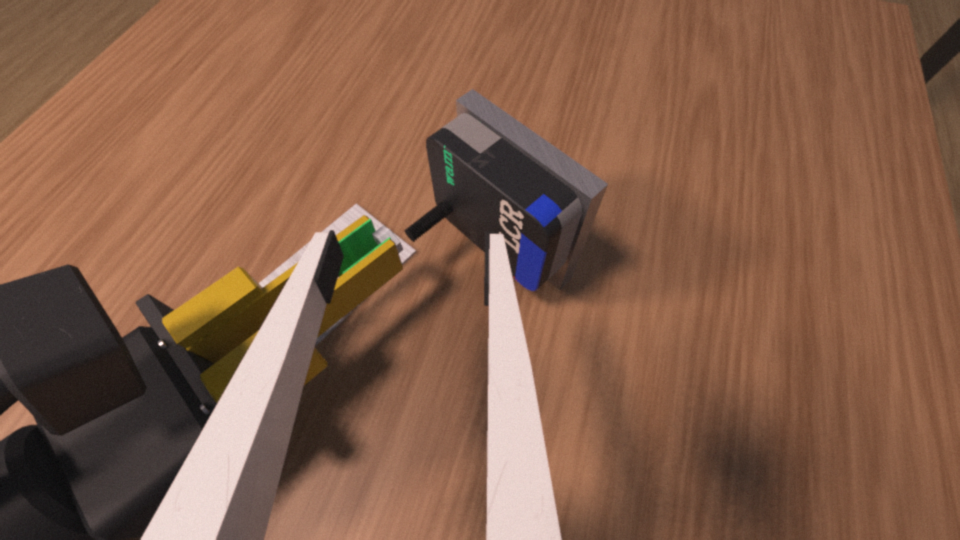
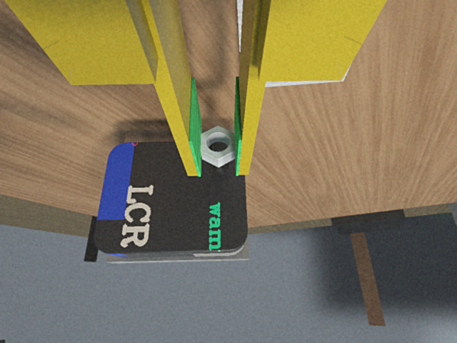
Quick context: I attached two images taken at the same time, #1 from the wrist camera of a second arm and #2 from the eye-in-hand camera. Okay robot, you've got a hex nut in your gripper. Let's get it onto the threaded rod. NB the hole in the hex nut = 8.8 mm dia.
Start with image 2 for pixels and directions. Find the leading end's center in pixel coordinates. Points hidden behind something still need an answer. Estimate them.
(218, 151)

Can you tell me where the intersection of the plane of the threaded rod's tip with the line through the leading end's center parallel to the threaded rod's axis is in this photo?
(219, 160)

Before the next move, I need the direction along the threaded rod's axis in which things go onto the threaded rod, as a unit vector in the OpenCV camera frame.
[0.00, 0.40, 0.92]

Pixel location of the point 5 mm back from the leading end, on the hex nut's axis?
(218, 144)

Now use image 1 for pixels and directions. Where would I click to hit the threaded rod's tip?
(409, 235)

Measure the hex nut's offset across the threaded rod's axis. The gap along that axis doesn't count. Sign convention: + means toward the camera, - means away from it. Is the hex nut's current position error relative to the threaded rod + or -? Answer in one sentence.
The error is +.

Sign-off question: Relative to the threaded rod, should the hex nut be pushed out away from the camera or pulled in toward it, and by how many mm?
Out away from the camera, 7.5 mm

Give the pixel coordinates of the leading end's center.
(393, 237)

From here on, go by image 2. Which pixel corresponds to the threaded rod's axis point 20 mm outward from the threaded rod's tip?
(218, 116)

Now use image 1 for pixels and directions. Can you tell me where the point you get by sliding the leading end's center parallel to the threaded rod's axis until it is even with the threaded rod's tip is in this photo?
(407, 227)

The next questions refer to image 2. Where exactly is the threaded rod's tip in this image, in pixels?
(220, 142)

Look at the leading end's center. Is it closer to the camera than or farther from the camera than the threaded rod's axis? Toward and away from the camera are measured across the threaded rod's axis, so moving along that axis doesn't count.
closer

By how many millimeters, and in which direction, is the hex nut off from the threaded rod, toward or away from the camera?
8.5 mm toward the camera

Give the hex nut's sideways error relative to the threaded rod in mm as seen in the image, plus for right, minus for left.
-0.9 mm
